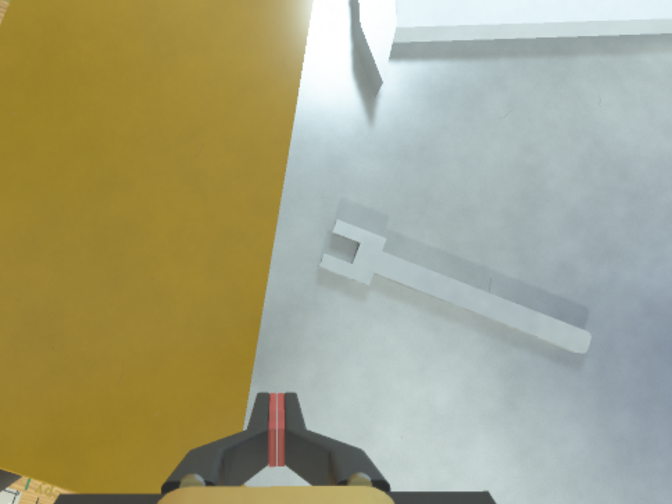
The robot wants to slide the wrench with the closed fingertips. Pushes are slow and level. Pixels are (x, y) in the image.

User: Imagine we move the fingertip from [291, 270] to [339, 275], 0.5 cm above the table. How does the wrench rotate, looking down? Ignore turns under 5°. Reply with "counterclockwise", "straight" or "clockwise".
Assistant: straight
